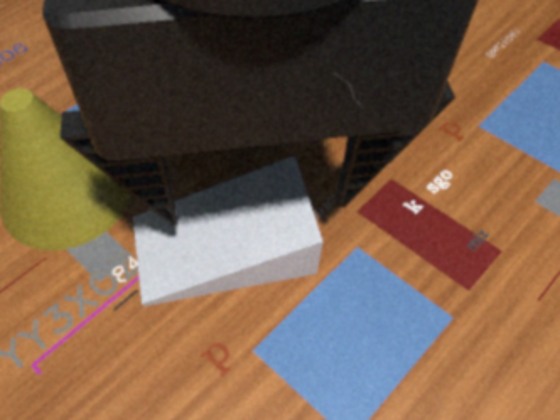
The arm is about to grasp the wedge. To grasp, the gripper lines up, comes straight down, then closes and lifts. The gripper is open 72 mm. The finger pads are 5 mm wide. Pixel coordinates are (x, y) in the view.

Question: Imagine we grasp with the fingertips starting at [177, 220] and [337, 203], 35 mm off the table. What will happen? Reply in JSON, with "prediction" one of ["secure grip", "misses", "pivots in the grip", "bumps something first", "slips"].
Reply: {"prediction": "misses"}
